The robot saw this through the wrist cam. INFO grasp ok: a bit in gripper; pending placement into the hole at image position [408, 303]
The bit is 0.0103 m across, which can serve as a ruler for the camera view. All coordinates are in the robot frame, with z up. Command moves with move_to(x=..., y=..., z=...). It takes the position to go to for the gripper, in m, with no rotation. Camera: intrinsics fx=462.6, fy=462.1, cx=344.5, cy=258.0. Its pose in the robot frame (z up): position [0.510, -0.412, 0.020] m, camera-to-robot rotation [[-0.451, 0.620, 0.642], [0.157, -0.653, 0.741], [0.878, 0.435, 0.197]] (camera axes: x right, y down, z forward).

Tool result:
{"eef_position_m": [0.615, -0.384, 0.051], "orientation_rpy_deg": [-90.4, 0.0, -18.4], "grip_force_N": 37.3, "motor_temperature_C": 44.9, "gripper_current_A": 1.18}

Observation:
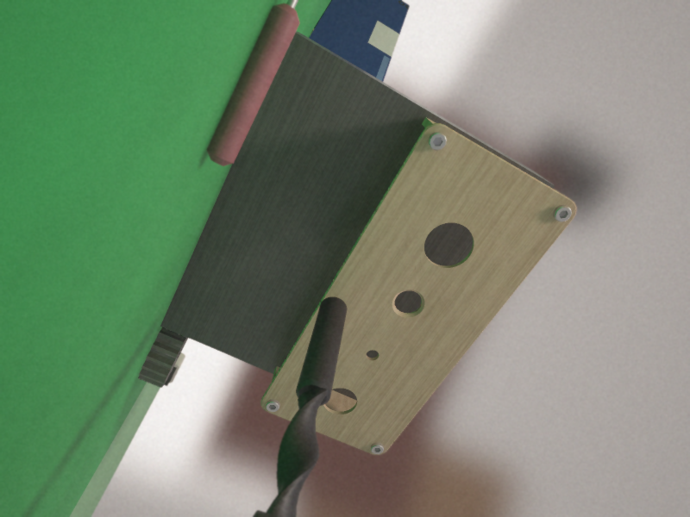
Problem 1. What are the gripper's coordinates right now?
[0.615, -0.384, 0.051]

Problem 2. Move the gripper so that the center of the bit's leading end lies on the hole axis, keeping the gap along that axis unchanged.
move_to(x=0.604, y=-0.380, z=0.078)

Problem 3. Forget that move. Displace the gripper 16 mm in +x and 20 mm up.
move_to(x=0.631, y=-0.384, z=0.071)
